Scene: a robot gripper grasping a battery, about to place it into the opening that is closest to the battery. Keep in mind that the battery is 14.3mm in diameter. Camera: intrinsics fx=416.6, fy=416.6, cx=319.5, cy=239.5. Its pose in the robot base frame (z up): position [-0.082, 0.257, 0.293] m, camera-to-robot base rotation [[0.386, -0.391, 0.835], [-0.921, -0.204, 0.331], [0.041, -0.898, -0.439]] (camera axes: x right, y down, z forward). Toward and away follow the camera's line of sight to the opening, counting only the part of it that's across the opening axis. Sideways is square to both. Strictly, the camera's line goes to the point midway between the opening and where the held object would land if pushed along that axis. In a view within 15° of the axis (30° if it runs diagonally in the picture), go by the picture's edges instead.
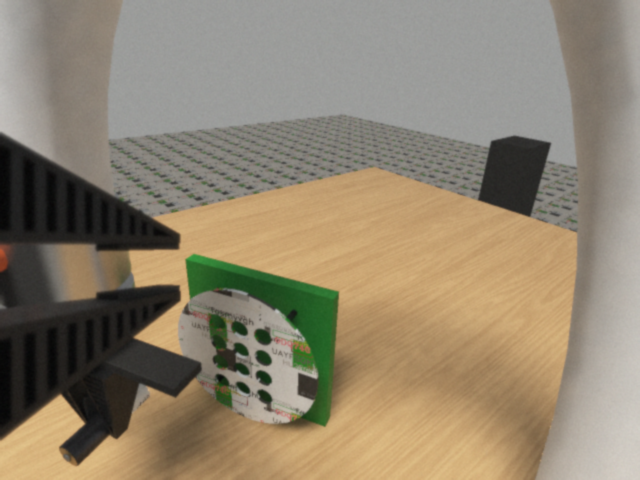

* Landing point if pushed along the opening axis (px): [213, 321]
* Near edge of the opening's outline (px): [221, 317]
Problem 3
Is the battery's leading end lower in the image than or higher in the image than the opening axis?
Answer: Higher
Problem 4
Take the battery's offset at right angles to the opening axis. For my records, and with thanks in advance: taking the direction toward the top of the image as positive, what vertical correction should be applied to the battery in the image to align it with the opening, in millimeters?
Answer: -2 mm
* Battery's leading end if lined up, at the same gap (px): [145, 389]
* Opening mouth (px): [217, 322]
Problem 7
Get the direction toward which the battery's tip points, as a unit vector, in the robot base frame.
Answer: [1.00, -0.05, 0.07]
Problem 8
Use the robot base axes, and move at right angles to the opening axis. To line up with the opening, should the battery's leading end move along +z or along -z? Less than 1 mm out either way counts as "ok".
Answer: ok
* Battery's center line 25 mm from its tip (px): [107, 419]
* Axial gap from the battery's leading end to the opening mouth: 74 mm
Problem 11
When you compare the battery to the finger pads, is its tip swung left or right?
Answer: Right
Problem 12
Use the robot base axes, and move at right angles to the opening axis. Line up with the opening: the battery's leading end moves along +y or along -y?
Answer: -y
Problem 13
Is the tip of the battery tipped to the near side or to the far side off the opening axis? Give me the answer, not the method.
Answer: Near side
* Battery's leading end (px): [141, 388]
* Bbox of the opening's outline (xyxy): [208, 314, 225, 330]
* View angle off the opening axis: 51°
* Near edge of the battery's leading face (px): [145, 384]
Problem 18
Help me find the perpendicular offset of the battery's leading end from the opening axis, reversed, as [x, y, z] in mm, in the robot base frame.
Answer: [0.0, -2.9, 0.2]
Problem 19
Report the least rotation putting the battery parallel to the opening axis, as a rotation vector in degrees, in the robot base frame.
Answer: [0, 4, 3]
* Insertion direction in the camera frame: [0.39, -0.39, 0.84]
